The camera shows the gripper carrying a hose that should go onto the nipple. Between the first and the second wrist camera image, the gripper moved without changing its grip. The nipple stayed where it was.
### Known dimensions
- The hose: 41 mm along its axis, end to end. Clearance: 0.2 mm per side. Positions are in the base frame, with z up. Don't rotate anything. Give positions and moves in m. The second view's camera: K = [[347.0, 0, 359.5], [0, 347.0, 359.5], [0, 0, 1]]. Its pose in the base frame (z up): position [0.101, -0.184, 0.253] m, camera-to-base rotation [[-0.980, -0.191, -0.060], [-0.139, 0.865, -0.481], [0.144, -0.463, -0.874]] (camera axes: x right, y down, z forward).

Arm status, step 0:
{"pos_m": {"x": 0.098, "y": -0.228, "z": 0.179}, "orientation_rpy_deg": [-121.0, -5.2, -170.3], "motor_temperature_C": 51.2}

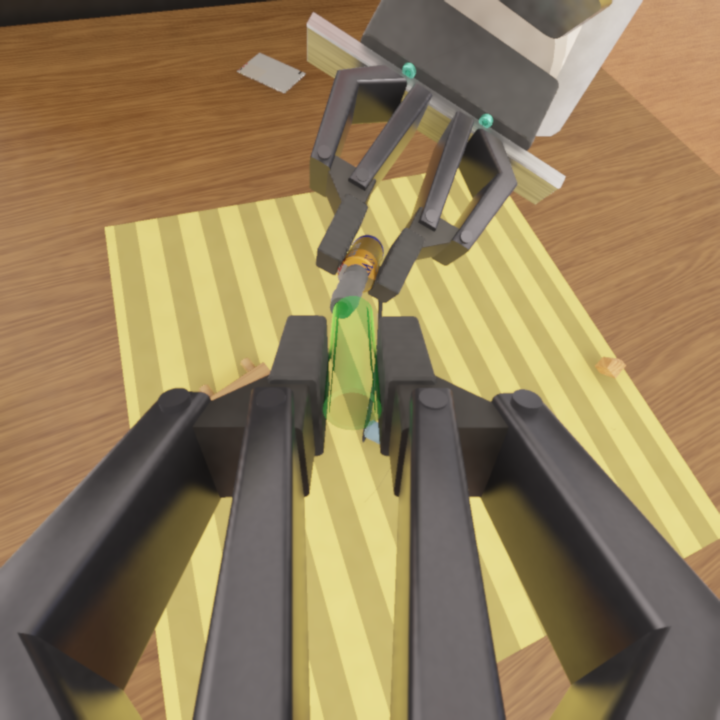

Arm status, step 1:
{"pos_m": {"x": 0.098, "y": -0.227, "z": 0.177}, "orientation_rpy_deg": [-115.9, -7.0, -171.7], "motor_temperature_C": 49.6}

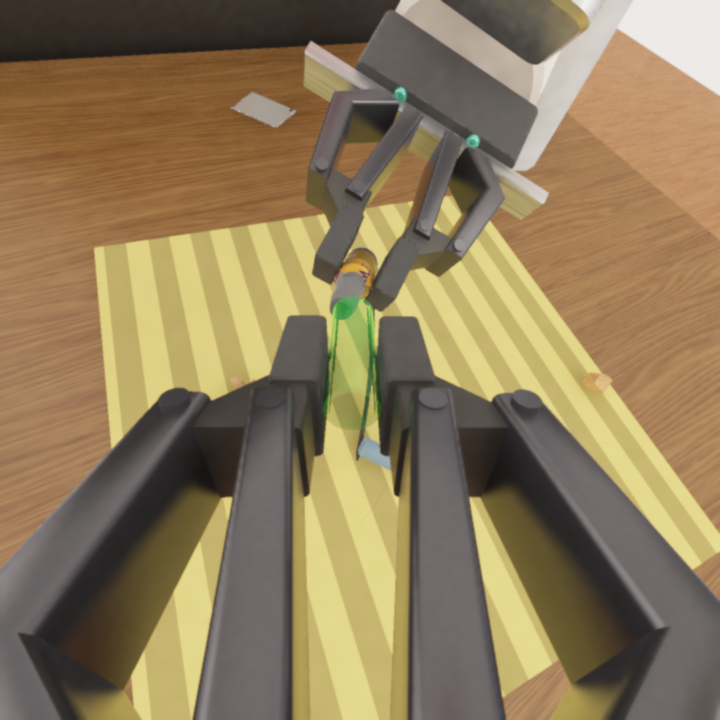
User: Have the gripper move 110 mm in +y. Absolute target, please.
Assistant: {"x": 0.098, "y": -0.117, "z": 0.177}
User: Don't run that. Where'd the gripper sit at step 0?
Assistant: {"x": 0.098, "y": -0.228, "z": 0.179}
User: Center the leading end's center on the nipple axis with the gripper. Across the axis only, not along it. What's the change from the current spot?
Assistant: {"x": 0.004, "y": 0.000, "z": 0.000}
